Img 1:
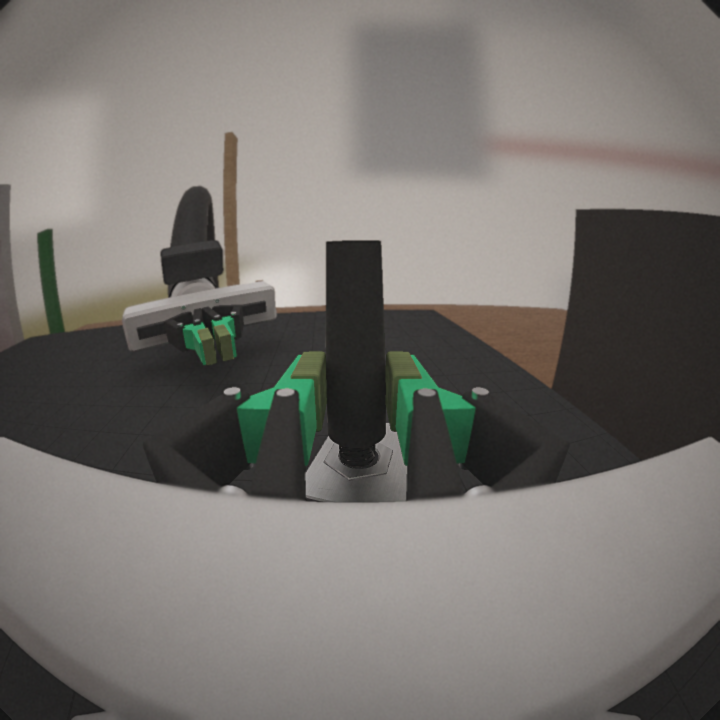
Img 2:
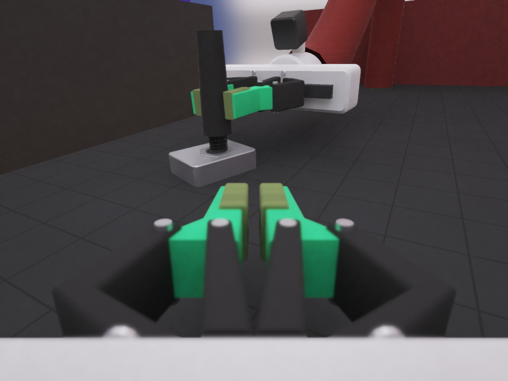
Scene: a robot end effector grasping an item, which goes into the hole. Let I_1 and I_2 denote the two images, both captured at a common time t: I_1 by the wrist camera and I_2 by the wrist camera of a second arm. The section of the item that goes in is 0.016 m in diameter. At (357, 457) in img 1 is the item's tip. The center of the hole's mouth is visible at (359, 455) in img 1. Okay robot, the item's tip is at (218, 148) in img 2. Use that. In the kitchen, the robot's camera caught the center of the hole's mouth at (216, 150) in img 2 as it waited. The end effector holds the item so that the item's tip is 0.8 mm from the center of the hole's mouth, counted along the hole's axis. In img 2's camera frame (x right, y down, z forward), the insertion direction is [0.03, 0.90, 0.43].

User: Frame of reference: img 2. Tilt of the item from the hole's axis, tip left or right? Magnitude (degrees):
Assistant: 0 degrees

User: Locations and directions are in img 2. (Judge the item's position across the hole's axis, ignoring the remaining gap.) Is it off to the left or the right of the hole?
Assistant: right

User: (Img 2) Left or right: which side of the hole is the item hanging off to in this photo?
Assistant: right

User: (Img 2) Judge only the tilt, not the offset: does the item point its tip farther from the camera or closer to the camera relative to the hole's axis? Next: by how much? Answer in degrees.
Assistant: Farther, 1 degree

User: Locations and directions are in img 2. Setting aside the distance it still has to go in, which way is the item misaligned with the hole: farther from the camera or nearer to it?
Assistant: Farther

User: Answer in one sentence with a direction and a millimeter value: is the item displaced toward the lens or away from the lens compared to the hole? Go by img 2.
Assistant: It is displaced 1 mm away from the lens.
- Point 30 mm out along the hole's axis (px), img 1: (359, 396)
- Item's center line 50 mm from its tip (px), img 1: (355, 348)
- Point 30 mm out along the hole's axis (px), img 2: (213, 114)
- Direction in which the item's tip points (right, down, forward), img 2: [0.03, 0.89, 0.45]
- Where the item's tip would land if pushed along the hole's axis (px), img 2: (218, 149)
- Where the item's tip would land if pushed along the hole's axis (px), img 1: (357, 458)
